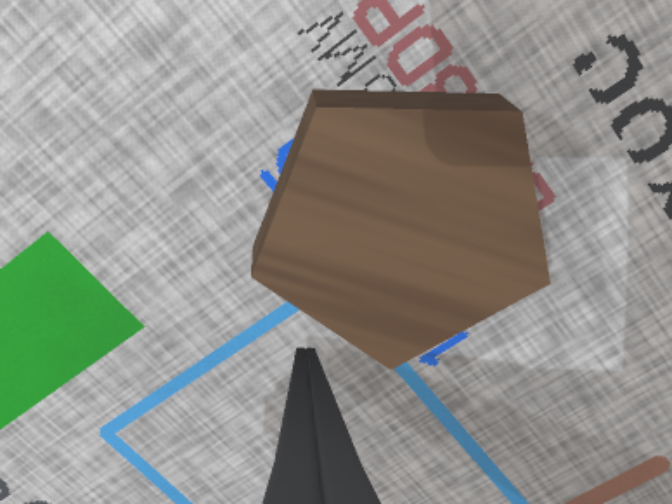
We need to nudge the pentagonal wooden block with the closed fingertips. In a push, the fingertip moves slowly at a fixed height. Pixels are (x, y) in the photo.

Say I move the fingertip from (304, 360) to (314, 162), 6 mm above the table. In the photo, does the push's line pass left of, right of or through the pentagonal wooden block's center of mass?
Left of it

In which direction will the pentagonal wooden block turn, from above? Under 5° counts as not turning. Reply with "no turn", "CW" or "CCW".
CW
